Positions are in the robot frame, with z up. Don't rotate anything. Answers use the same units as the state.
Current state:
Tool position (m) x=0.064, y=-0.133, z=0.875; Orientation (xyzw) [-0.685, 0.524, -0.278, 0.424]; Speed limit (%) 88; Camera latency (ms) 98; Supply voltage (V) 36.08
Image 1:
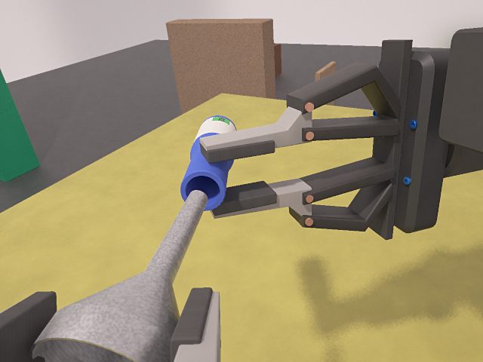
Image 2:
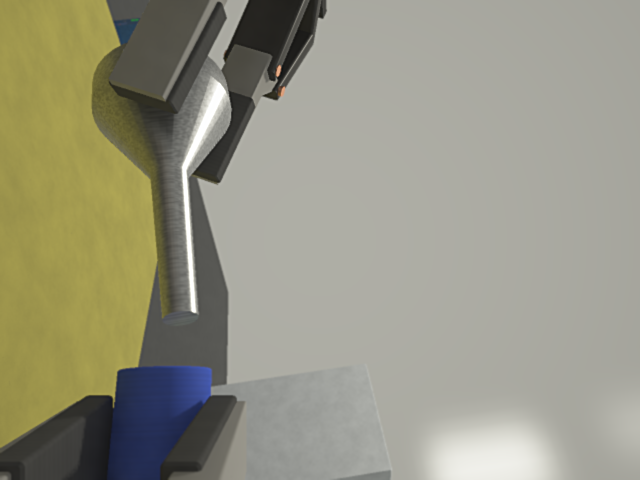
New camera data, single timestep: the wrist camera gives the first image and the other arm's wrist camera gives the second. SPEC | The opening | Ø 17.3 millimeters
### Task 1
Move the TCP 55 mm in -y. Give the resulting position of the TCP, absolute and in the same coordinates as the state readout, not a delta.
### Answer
x=0.064, y=-0.188, z=0.875
